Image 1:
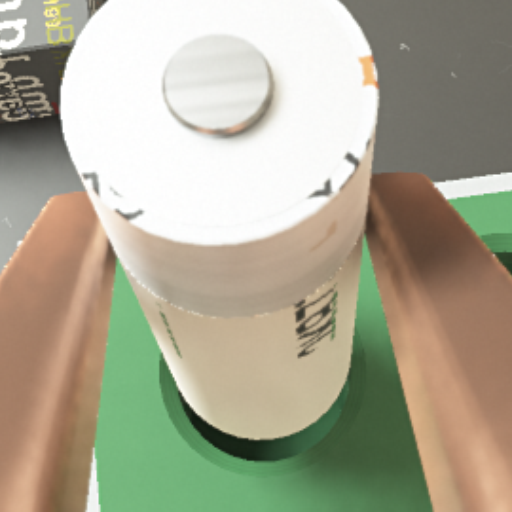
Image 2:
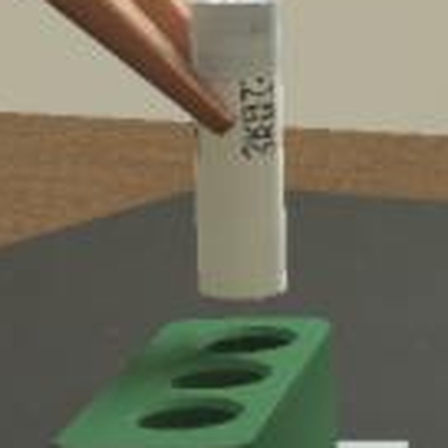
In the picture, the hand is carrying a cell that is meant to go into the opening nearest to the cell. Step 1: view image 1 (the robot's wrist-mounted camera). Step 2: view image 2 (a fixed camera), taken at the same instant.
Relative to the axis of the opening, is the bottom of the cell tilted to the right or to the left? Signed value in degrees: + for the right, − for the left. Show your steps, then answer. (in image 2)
Bottom at (242, 290)
50 mm back along its center line: (236, 83)
If it were straight, that would be at (228, 83)
The difference has a component of 7.8 px to the right
At about 4.25 px/mm, that's 7.8 / 4.25 = 1.8 mm
Its rear end leans asin(1.8 / 50) = 2° that way, so its bottom points to the left
=> -2
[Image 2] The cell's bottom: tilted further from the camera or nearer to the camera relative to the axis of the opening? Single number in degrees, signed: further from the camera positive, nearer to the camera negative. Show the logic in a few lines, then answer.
If it were straight, the cell would be seen about 77° from end-on
It's seen about 78° from end-on
Its rear end leans 78 - 77 = 1° further from the camera, so its bottom points nearer to the camera
=> -1
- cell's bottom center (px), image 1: (260, 347)
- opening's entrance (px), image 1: (262, 368)
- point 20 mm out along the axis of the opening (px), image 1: (259, 332)
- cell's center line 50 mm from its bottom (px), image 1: (235, 196)
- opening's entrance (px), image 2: (245, 339)
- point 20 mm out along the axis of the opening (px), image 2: (240, 258)
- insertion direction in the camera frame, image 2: [0.06, 0.97, 0.25]
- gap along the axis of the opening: 12.2 mm
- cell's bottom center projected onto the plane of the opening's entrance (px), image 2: (246, 339)
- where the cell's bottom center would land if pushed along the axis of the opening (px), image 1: (262, 367)
